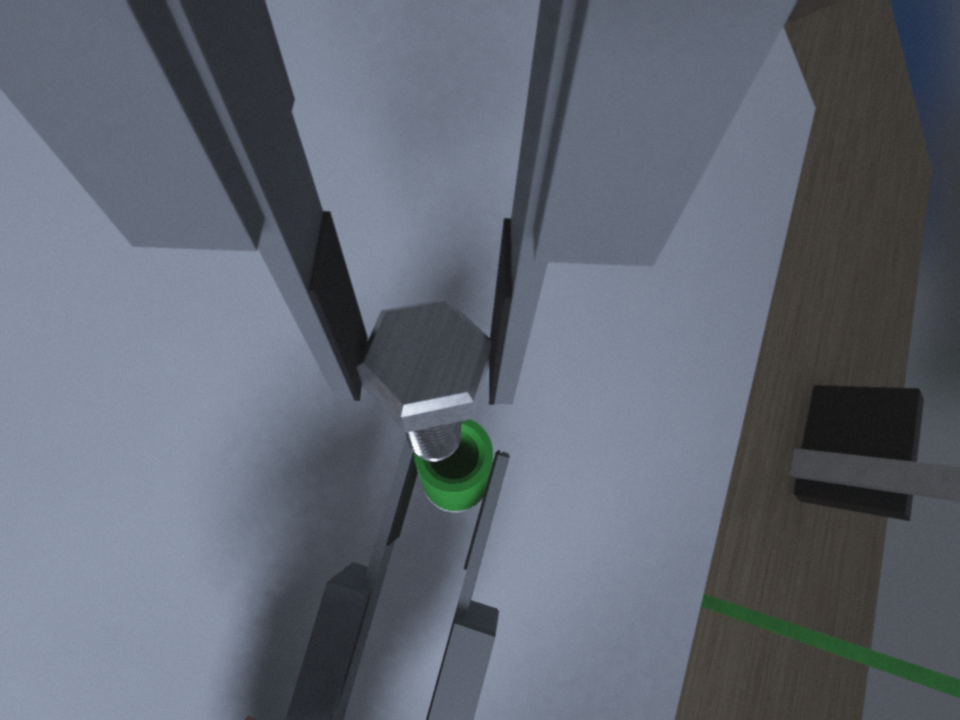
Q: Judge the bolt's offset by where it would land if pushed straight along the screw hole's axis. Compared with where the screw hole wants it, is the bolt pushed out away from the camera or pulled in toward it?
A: Pulled in
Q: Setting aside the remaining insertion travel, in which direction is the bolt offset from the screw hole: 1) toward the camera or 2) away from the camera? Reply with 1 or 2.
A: 1
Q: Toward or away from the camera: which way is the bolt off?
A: Toward the camera
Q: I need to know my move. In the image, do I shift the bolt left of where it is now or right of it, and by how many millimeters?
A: Right of it, 5.3 mm
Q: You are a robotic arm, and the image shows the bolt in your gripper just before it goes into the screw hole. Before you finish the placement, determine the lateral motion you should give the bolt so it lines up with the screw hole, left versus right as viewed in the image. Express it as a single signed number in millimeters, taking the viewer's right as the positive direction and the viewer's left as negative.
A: +5.3 mm
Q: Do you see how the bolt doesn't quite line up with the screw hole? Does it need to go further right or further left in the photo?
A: It needs to go further right.
